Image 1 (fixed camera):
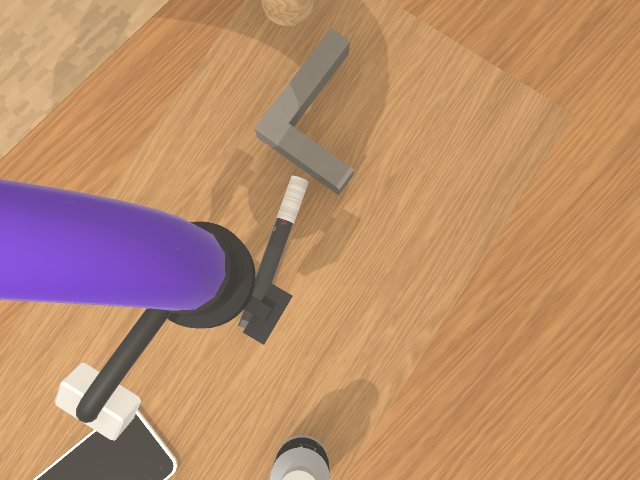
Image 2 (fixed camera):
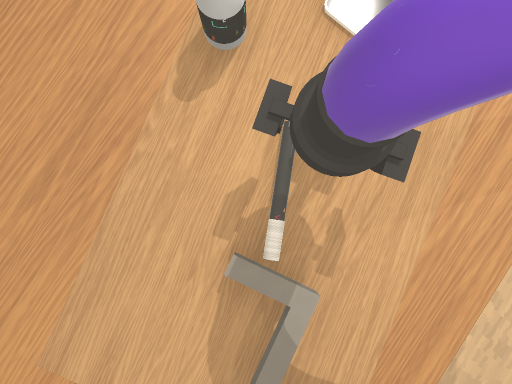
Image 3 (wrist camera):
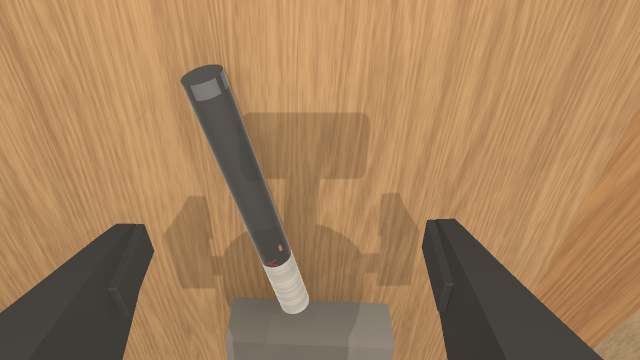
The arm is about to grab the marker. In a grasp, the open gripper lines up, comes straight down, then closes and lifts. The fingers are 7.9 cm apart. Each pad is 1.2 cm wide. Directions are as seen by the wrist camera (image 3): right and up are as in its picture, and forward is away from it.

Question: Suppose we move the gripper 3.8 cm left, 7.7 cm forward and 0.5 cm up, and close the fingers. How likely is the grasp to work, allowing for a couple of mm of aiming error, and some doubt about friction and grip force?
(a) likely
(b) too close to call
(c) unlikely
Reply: a

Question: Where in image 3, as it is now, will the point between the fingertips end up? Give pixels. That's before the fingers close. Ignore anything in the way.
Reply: [216, 203]

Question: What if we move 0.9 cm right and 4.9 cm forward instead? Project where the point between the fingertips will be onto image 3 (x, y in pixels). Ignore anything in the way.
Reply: [317, 219]

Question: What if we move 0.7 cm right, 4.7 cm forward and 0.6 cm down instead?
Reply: [312, 234]

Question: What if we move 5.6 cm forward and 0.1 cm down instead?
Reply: [297, 220]

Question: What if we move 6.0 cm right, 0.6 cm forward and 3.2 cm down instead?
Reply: [485, 338]
